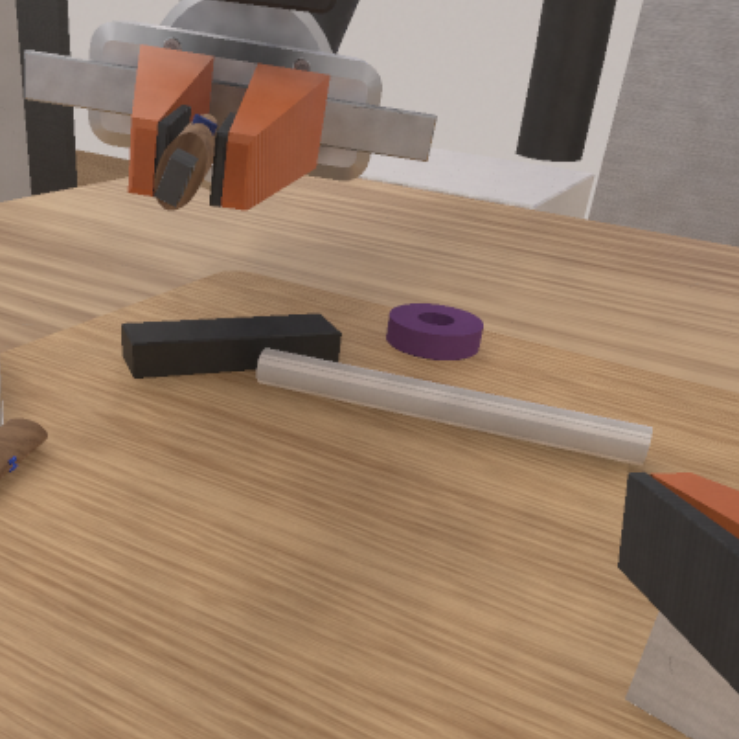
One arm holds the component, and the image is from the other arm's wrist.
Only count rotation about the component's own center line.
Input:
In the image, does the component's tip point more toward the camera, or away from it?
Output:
toward
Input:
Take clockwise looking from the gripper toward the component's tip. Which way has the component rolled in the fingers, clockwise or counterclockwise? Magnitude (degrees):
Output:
counterclockwise, 18 degrees
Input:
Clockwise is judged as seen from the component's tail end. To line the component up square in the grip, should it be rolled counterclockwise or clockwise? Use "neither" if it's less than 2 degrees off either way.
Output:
clockwise
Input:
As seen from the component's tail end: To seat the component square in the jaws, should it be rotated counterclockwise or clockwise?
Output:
clockwise
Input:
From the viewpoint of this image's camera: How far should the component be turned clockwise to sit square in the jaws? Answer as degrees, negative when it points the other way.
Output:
-18
